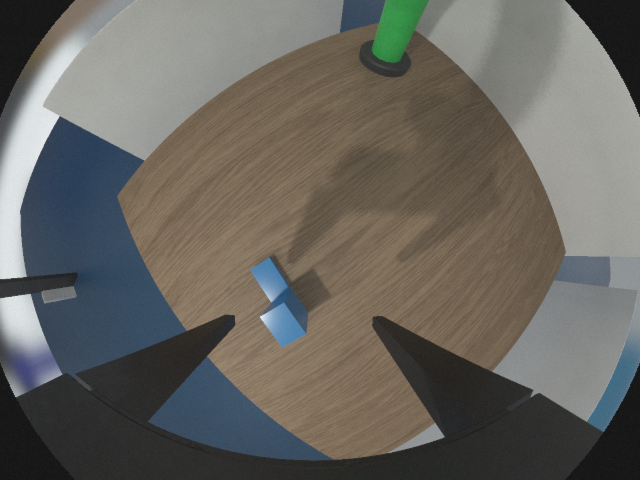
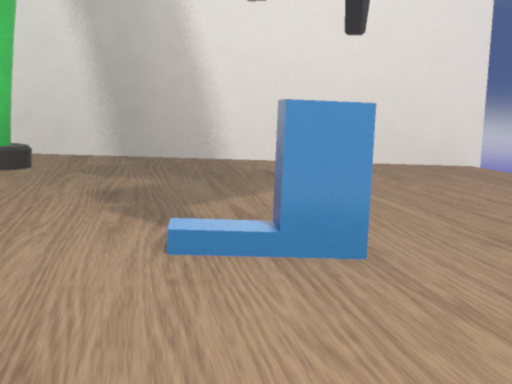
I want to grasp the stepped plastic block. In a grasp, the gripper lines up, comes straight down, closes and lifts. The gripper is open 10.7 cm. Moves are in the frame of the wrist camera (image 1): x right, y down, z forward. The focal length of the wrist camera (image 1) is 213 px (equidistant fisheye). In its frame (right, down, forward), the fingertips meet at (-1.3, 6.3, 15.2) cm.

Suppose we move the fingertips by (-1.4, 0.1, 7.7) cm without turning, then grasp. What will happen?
It slips out as the fingers close.
